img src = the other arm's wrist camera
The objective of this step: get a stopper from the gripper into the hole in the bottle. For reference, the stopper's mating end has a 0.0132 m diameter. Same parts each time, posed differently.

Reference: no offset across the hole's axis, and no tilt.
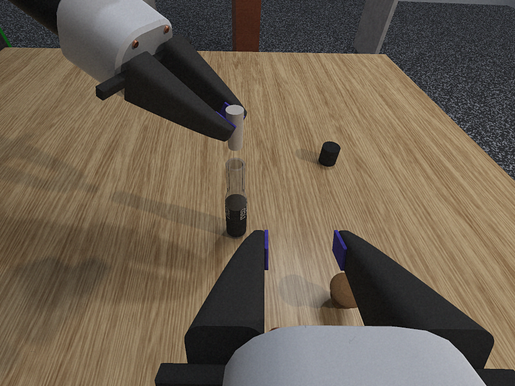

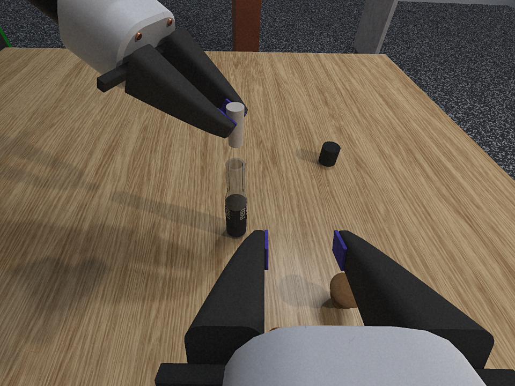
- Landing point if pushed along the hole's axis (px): (235, 162)
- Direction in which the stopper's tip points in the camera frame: [-0.05, 0.66, 0.75]

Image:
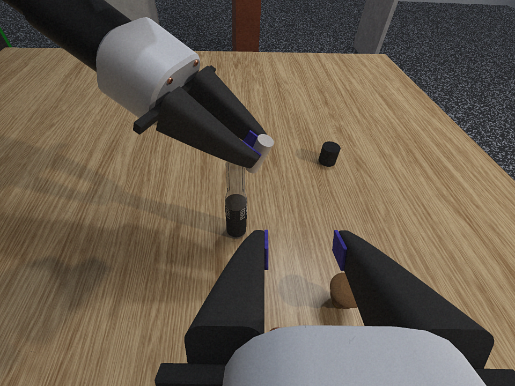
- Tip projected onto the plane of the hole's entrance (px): (251, 169)
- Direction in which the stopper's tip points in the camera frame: [-0.34, 0.56, 0.76]

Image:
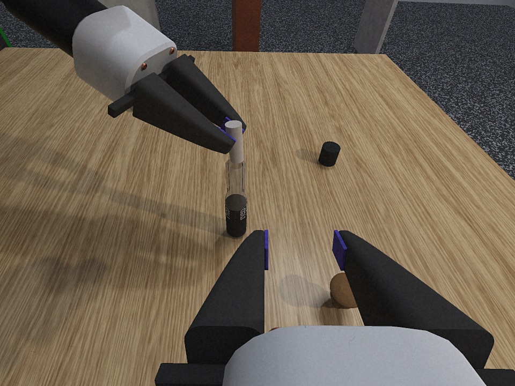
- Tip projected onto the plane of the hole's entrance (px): (237, 162)
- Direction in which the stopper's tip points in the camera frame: [0.04, 0.76, 0.65]

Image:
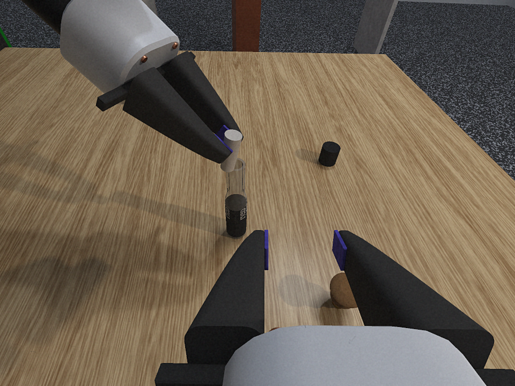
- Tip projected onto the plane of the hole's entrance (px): (227, 171)
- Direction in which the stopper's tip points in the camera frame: [-0.22, 0.65, 0.73]

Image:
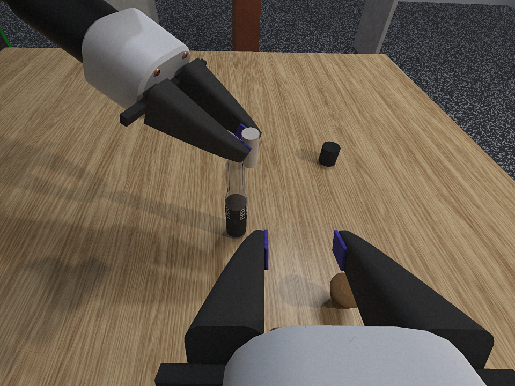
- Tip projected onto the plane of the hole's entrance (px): (249, 168)
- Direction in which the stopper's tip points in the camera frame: [-0.04, 0.57, 0.82]

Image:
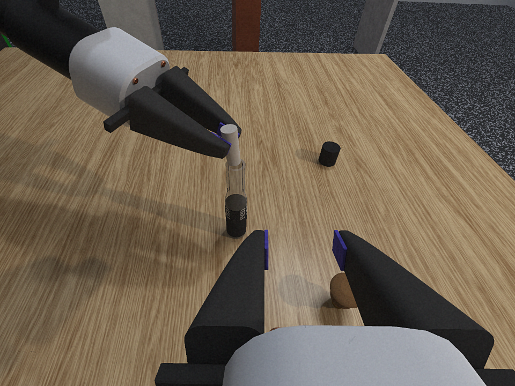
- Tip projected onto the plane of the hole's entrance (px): (234, 162)
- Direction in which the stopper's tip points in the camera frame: [0.06, 0.69, 0.72]

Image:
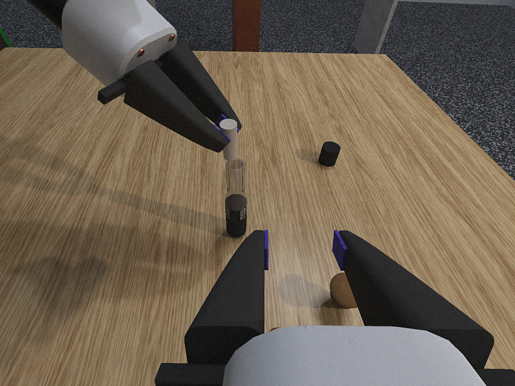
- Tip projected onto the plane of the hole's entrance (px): (230, 161)
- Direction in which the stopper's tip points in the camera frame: [-0.04, 0.62, 0.78]
